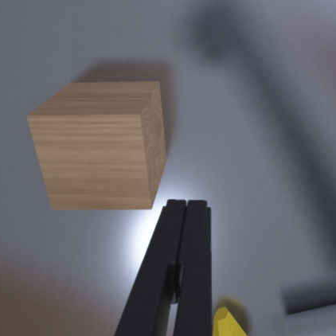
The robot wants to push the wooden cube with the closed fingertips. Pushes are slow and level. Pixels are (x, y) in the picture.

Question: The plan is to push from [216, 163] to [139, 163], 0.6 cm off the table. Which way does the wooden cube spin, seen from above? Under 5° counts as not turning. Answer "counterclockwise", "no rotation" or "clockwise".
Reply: clockwise

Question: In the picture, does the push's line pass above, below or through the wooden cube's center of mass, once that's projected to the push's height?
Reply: Below it

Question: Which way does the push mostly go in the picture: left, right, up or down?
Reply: left
